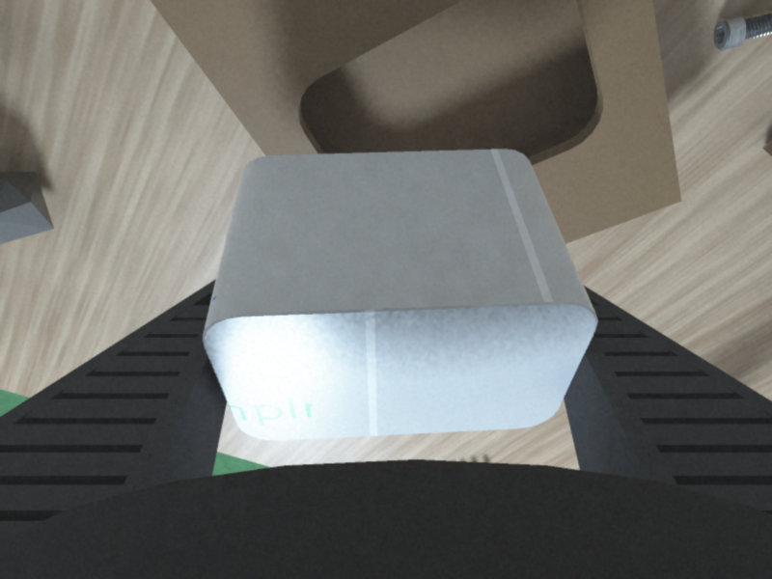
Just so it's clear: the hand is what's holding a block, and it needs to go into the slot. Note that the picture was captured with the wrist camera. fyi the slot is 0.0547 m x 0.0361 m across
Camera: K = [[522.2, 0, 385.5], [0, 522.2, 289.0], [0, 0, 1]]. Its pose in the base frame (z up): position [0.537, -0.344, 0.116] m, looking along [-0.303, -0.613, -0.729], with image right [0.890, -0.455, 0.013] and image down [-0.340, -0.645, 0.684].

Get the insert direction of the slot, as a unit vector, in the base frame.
[0.00, 0.00, -1.00]
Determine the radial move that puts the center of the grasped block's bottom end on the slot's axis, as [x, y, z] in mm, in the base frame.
[16.5, 4.5, 0.0]
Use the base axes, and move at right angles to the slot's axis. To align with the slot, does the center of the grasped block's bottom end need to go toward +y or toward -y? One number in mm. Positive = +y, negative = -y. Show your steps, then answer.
Move to the right ≈ 14.2 mm, along [0.95, -0.32, 0.00]
Move further from the camera ≈ -9.5 mm, along [-0.32, -0.95, 0.00]
y: 14.2 × -0.32 + -9.5 × -0.95 = 4.5 mm
Answer: +4.5
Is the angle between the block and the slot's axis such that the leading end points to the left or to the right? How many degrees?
left, 2 degrees
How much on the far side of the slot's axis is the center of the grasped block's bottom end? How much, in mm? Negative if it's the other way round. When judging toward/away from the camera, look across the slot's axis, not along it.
+9.5
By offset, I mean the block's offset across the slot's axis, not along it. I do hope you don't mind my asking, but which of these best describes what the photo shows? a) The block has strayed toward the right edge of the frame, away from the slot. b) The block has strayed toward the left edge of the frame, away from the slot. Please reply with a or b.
b
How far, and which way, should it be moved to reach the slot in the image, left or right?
14.2 mm right
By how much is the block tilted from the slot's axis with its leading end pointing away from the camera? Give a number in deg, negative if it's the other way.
-4
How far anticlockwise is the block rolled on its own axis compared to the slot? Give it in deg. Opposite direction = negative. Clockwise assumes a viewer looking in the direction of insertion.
-27
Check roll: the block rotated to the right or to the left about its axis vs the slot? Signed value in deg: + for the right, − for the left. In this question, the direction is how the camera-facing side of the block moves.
+27
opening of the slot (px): (450, 115)
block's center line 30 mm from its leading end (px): (399, 359)
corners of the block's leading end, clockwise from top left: (233, 155), (538, 147), (506, 278), (265, 287)
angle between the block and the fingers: 6 degrees
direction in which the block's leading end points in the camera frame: [-0.05, -0.73, 0.68]
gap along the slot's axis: 20.0 mm
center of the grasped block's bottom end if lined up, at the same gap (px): (462, 168)
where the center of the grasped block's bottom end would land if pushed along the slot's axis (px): (386, 168)
